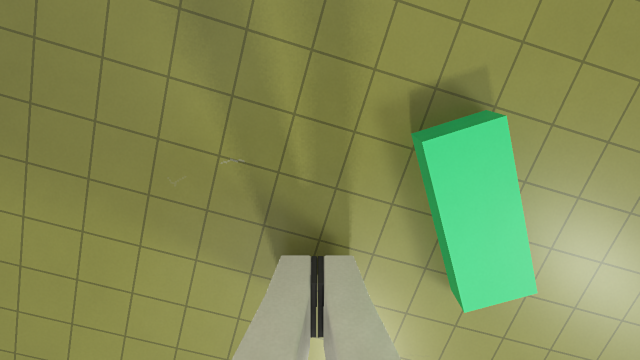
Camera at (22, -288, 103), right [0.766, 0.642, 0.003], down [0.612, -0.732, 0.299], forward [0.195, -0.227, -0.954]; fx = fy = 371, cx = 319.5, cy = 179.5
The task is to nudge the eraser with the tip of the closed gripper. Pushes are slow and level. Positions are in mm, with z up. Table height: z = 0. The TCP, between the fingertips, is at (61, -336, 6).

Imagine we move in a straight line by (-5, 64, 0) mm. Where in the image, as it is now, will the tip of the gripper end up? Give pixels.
(461, 102)

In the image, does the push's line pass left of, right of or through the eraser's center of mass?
Left of it

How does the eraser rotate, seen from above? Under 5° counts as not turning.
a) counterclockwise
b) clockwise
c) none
b

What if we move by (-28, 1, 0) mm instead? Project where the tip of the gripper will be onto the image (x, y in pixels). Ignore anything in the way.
(242, 223)

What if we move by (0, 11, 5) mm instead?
(341, 264)
